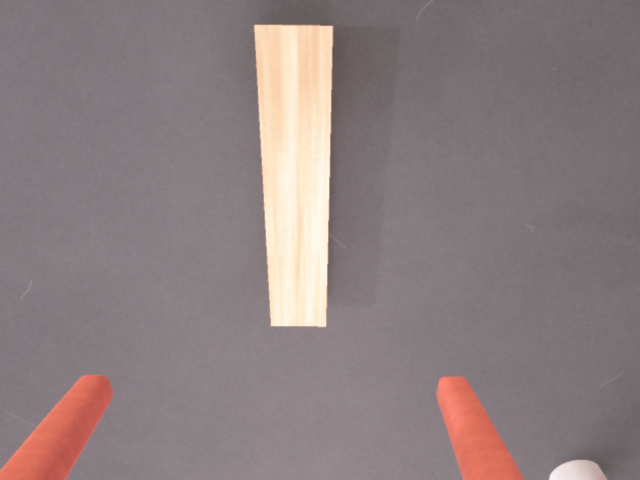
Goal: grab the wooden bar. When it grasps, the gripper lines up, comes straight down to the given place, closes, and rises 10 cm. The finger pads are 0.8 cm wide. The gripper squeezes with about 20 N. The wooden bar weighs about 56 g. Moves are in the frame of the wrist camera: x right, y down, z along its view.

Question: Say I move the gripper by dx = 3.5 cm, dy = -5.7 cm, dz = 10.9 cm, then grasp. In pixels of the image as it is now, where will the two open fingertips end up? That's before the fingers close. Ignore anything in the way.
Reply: [295, 192] and [444, 192]

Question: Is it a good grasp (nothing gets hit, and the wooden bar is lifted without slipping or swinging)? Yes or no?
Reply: No

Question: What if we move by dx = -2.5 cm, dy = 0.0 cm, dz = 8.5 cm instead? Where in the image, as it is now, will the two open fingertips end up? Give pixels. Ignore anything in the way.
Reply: [153, 315] and [322, 316]

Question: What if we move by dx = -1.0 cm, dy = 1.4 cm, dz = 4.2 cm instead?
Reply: [146, 383] and [370, 384]

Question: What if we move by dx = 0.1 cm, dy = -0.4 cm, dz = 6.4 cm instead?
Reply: [198, 315] and [390, 315]

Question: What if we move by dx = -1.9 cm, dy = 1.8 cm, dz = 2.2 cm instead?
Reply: [85, 420] and [348, 421]

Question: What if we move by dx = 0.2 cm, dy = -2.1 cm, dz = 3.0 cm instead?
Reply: [168, 278] and [413, 279]

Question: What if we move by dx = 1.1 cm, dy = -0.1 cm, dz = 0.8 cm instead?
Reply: [173, 368] and [473, 369]

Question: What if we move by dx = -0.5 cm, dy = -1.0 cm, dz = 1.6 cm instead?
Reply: [125, 327] and [401, 328]

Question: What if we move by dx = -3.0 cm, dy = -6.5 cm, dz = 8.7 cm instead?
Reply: [144, 167] and [311, 168]
